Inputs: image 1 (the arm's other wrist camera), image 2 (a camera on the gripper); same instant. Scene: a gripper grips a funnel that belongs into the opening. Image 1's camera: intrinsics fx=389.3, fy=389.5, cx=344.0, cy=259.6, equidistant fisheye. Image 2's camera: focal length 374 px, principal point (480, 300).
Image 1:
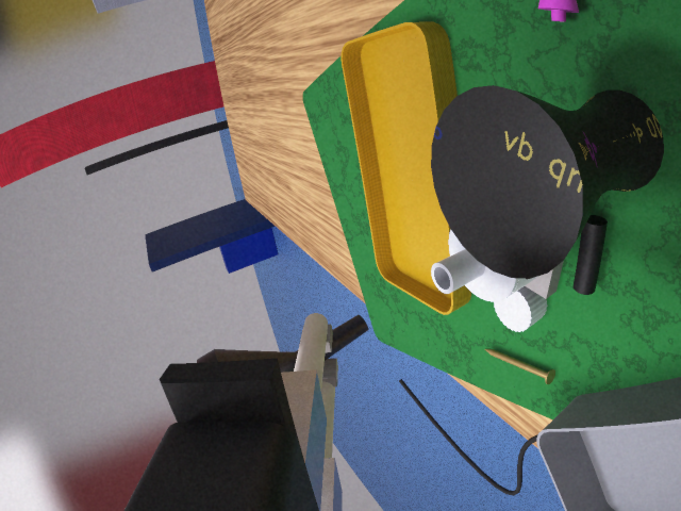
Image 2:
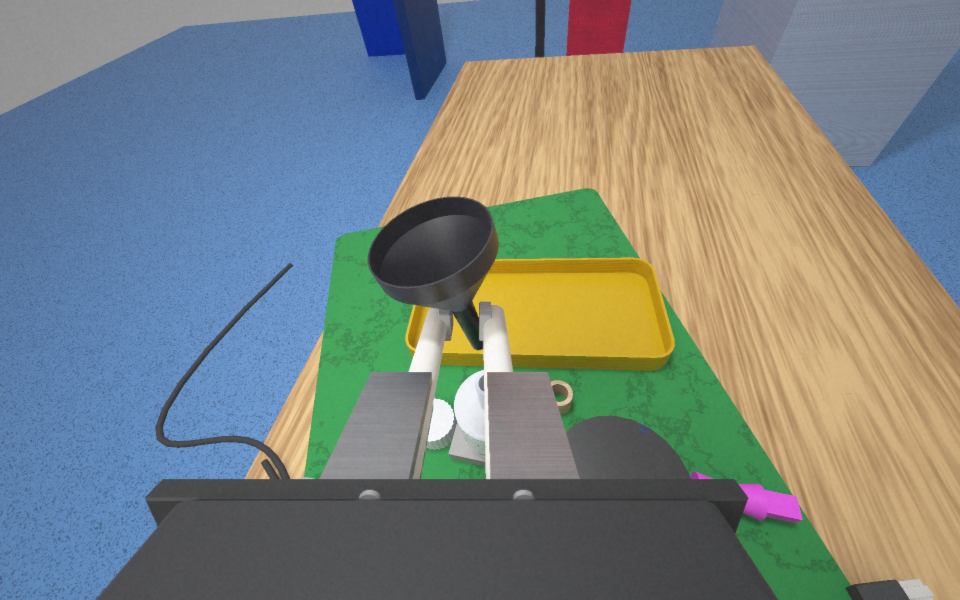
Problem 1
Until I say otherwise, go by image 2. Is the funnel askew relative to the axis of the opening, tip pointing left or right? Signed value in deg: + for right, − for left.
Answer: 8.8
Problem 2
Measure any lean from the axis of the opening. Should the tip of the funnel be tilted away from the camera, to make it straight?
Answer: Yes
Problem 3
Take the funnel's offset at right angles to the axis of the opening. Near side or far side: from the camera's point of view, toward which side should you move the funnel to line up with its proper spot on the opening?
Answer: Far side
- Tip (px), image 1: (363, 322)
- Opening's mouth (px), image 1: (441, 278)
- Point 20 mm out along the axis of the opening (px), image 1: (415, 291)
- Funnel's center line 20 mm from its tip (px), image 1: (331, 343)
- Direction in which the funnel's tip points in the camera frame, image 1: [0.82, -0.48, 0.31]
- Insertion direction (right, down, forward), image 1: [0.86, -0.35, 0.37]
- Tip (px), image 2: (479, 343)
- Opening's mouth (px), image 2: (488, 382)
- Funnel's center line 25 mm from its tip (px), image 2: (467, 317)
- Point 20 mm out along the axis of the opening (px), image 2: (485, 368)
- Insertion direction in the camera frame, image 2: [0.11, 0.64, 0.77]
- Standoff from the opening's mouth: 58.6 mm
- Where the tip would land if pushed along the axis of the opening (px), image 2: (488, 389)
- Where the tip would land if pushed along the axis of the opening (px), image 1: (447, 280)
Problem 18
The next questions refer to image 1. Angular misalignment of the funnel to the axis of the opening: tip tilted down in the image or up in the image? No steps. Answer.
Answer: Up
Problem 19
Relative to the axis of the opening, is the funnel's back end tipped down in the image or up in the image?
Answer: Down
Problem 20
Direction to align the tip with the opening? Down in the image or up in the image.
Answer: Up
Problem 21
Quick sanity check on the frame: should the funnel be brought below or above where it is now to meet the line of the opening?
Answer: Above
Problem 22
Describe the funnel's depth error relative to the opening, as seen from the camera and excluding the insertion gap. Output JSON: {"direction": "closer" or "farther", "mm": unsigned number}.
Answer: {"direction": "closer", "mm": 4.2}
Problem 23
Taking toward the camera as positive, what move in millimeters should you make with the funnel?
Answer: -4.2 mm
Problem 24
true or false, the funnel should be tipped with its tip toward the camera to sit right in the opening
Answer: false
